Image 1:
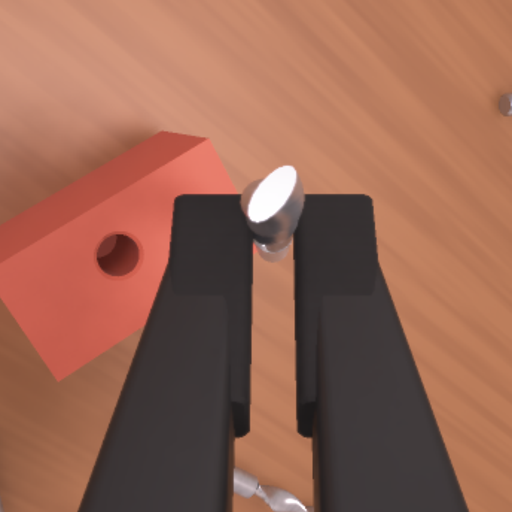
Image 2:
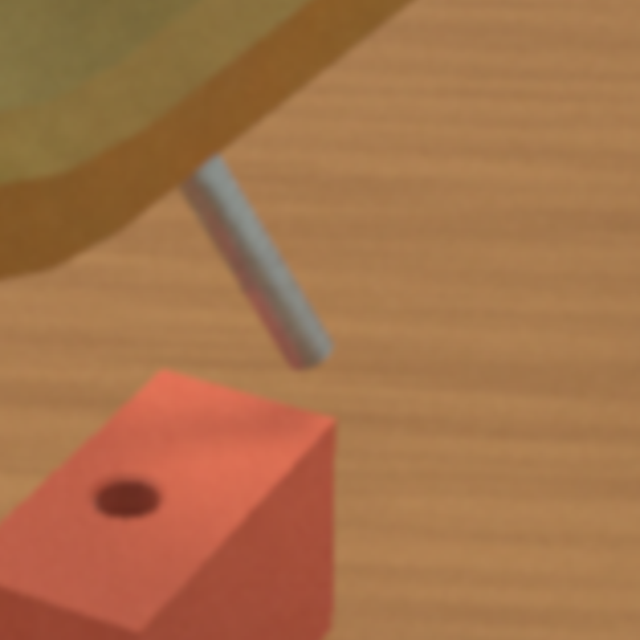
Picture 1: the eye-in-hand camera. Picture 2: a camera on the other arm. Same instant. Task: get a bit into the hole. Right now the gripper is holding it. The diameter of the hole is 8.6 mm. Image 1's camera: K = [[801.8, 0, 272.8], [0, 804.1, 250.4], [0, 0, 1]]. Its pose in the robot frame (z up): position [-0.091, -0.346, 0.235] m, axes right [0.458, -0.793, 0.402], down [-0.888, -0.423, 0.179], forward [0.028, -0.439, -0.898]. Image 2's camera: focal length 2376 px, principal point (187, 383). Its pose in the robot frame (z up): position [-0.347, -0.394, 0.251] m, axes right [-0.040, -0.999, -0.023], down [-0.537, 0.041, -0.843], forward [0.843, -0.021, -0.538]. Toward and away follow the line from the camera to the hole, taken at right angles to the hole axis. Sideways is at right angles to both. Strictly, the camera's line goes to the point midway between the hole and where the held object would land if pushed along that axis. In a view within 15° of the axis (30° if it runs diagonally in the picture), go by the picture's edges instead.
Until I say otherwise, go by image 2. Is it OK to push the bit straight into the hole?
No. Swing the bit's tail end 28° right, pivoting on its leading end. Move the bit 24 mm left and 17 mm to the near side. Then push it straight in.
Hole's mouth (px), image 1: (119, 256)
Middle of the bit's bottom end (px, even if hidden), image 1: (272, 246)
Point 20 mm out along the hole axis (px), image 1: (145, 277)
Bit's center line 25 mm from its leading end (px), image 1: (272, 237)
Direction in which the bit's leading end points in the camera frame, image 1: [0.00, 0.06, 1.00]
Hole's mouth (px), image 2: (127, 495)
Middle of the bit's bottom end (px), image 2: (313, 357)
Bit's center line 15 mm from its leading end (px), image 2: (259, 269)
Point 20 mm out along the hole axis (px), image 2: (121, 360)
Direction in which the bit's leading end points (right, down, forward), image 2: [0.48, 0.74, 0.47]
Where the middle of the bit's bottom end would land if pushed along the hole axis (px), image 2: (312, 417)
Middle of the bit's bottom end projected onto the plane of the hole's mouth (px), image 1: (255, 238)
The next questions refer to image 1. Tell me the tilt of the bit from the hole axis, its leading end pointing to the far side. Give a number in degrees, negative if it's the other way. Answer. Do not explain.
28
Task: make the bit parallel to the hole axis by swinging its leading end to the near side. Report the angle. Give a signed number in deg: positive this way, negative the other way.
28
